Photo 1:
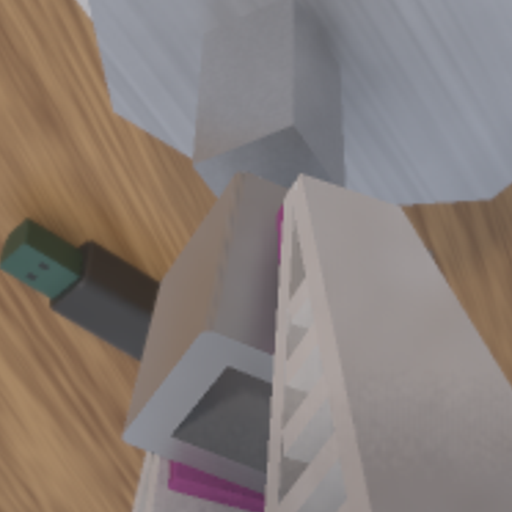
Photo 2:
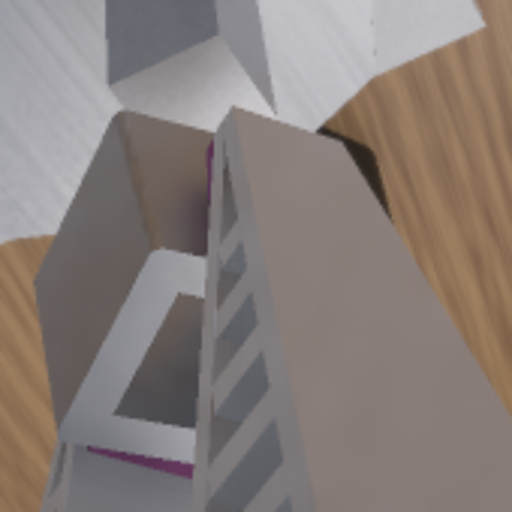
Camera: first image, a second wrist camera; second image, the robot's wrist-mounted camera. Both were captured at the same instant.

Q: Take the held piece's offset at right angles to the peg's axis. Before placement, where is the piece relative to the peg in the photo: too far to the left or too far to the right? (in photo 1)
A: It's too far to the right.

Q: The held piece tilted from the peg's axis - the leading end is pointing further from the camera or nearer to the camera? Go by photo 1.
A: nearer

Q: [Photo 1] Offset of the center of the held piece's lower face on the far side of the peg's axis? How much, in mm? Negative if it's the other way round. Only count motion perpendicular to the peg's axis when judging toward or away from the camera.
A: -2.2

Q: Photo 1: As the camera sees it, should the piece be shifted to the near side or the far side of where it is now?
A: the far side

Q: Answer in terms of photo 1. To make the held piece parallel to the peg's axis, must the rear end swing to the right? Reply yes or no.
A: yes

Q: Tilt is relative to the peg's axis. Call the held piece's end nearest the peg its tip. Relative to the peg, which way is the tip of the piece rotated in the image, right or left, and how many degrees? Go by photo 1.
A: Right, 7 degrees
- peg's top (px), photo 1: (269, 183)
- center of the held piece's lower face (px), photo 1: (293, 267)
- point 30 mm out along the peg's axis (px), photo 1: (266, 389)
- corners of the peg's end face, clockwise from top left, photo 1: (192, 165), (293, 124), (346, 200), (247, 237)
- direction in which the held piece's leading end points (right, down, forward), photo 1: [0.17, -0.66, 0.73]
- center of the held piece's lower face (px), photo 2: (177, 222)
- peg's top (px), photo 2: (193, 102)
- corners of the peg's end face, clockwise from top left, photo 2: (107, 86), (219, 34), (277, 117), (169, 166)
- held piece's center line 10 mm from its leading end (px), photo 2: (197, 292)
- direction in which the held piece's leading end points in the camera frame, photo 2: [-0.17, -0.50, 0.85]
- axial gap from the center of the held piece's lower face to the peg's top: 15.5 mm
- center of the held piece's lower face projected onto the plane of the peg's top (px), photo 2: (168, 119)
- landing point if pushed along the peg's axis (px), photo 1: (292, 169)
